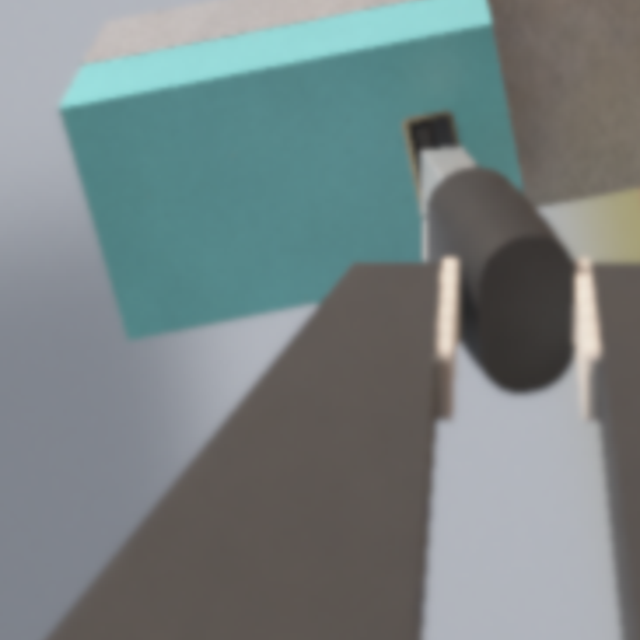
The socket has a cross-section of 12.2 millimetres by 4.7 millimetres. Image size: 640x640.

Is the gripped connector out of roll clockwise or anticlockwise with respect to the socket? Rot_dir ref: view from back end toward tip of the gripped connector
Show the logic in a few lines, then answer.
Across its tip, its midline runs from (421, 205) to (463, 201)
Matched to the socket, that would run from (421, 209) to (463, 198)
So it's rolled about 10° clockwise
Answer: clockwise
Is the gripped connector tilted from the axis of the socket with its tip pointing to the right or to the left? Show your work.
Tip at (442, 203)
30 mm back along its center line: (523, 309)
If it were straight, that would be at (456, 336)
The difference has a component of 69.8 px to the right
At about 11.57 px/mm, that's 69.8 / 11.57 = 6.0 mm
Its back end leans asin(6.0 / 30) = 12° that way, so its tip points to the left
Answer: left
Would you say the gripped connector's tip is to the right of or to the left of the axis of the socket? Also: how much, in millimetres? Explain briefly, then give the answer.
Tip at (442, 203), socket at (438, 169)
Gap along the axis ≈ 9.8 mm
Pushed straight in, it lands at (439, 169)
Its miss has a component of 0.5 px to the right
Scale that way ≈ 9.09 px/mm
Offset = 0.5 / 9.09 = 0.1 mm
Answer: 0.1 mm right
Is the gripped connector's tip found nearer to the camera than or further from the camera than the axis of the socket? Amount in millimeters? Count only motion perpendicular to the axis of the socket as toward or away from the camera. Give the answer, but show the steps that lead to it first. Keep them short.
Tip at (442, 203), socket at (438, 169)
Gap along the axis ≈ 9.8 mm
Pushed straight in, it lands at (439, 169)
Its miss has a component of 0.4 px further from the camera
Scale that way ≈ 8.46 px/mm
Offset = 0.4 / 8.46 = 0.0 mm
Answer: 0.0 mm
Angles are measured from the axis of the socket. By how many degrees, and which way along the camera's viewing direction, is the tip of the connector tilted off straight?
3° away from the camera
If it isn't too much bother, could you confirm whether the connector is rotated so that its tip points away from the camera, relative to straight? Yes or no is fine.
Yes
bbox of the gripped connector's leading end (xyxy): [419, 146, 464, 260]
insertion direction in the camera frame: [-0.07, -0.34, 0.94]
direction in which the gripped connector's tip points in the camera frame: [-0.27, -0.26, 0.93]
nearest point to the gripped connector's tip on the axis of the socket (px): (442, 203)
